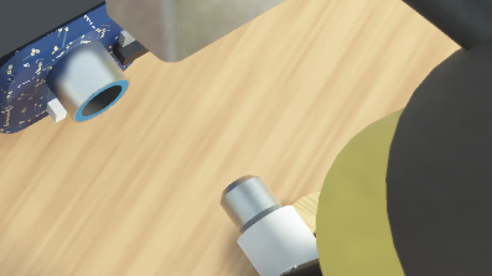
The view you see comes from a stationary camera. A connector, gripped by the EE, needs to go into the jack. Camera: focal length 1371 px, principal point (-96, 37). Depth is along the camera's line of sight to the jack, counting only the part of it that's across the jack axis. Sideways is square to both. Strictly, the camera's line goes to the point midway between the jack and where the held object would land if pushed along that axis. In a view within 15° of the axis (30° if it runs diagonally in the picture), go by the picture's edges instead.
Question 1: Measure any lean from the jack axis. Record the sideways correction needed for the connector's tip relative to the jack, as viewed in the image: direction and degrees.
Left, 2°
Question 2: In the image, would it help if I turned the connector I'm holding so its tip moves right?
No
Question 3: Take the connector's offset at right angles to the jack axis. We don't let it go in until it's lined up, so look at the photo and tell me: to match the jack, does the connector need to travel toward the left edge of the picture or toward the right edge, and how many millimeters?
Toward the left edge, 16.5 mm
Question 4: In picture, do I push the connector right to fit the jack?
No
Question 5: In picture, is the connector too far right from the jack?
Yes
